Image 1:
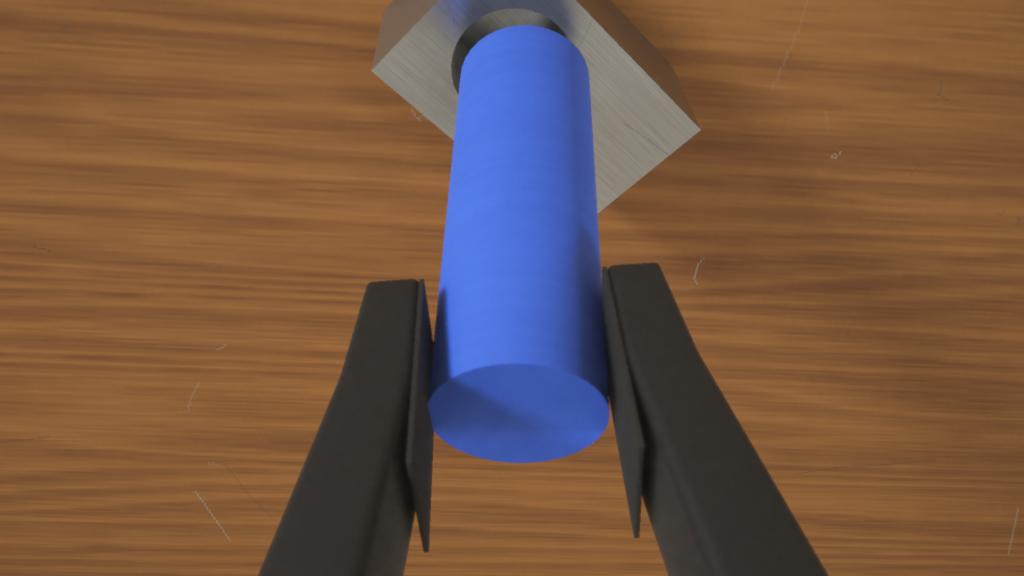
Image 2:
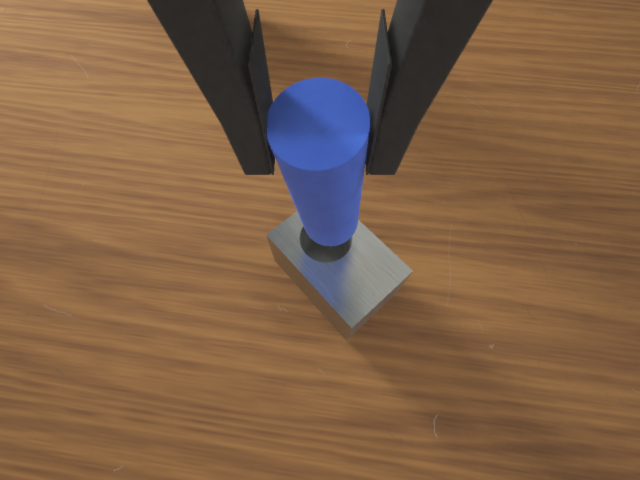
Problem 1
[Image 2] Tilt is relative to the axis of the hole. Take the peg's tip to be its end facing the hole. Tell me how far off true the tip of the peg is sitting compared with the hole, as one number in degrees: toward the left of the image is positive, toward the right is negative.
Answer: -4°
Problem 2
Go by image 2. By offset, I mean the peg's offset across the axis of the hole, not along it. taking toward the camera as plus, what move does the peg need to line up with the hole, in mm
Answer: +3.7 mm
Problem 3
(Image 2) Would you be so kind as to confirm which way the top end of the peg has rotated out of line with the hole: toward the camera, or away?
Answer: Toward
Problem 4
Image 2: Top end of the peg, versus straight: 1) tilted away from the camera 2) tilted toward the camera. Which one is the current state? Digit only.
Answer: 2
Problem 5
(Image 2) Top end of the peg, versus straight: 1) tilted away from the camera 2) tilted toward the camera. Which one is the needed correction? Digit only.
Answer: 1
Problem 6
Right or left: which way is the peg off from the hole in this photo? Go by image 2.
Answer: It's off to the right.
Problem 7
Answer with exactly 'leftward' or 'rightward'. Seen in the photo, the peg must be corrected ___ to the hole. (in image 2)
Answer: leftward
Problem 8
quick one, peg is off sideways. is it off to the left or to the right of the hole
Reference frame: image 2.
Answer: to the right
